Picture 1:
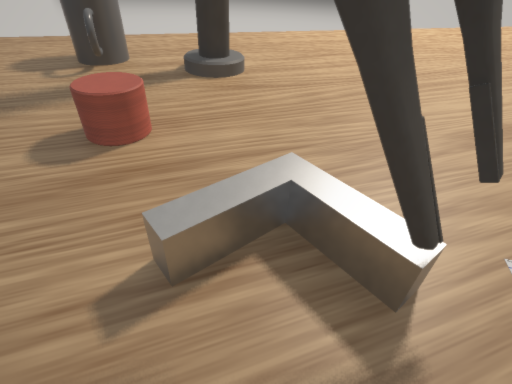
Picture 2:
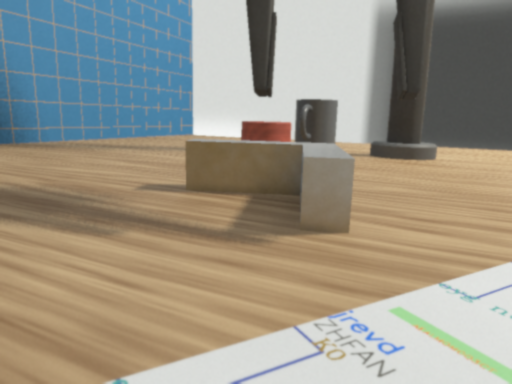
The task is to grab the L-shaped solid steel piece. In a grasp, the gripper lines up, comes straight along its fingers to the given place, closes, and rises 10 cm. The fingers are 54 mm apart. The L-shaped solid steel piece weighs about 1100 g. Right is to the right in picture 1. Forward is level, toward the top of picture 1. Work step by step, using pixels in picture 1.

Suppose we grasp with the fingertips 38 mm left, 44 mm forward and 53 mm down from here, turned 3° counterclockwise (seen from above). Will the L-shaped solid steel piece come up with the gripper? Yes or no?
Open fingertips: [291, 246] and [346, 205]
Their height above the table: 9 mm
Way in: clear.
The fingers overlap it by 31 mm from their tips.
Width at the pads: 23 mm
Once gripped, the pads press on it head-on.
Weight: about 1100 g
Center of mass: [287, 219]
The pads can hold that.
Answer: Yes
